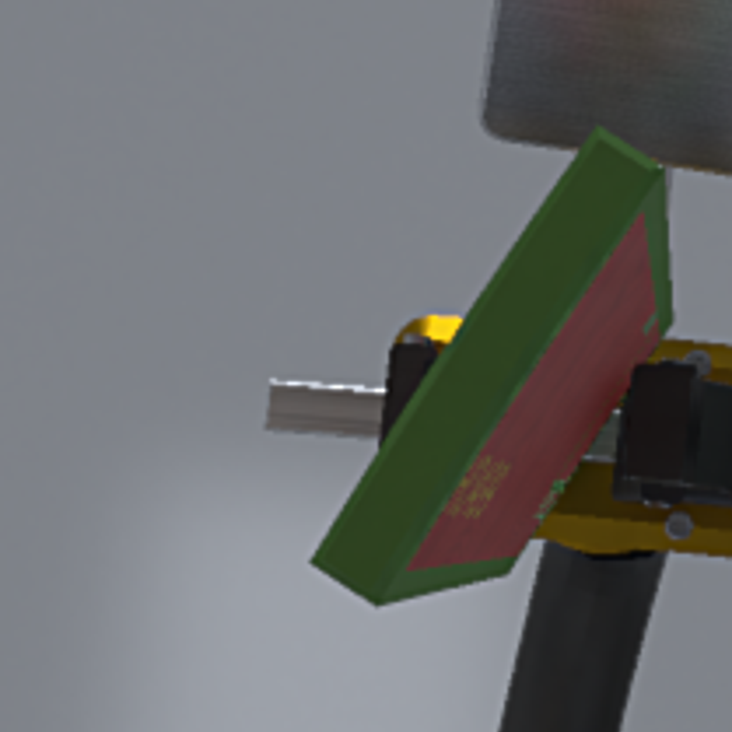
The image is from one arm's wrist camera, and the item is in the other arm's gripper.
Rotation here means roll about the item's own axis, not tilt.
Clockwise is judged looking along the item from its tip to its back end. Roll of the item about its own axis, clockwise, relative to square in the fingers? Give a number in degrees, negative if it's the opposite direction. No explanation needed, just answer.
27
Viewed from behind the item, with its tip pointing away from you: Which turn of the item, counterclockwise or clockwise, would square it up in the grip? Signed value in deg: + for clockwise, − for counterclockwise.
27
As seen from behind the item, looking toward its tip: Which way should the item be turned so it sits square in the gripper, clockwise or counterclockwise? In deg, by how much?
clockwise, 27 degrees
